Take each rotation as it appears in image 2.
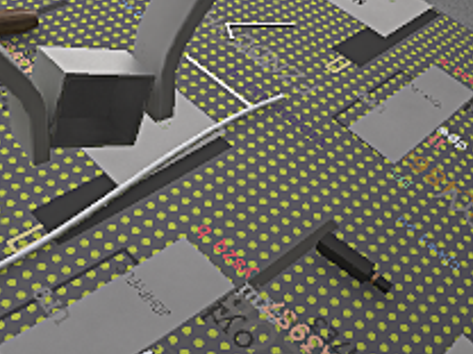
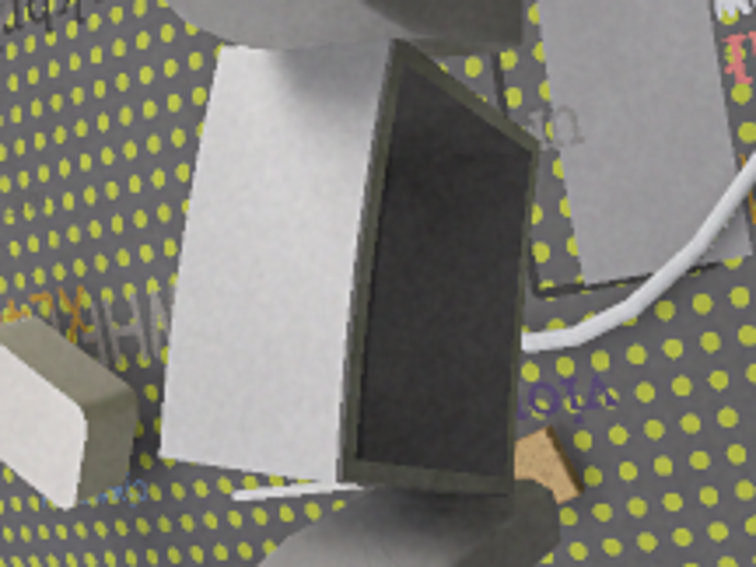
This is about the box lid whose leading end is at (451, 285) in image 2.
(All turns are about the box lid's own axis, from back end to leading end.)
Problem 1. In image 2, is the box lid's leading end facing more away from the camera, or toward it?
toward
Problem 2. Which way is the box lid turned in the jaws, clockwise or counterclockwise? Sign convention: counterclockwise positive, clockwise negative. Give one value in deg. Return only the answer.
-19
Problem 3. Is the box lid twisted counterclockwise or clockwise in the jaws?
clockwise
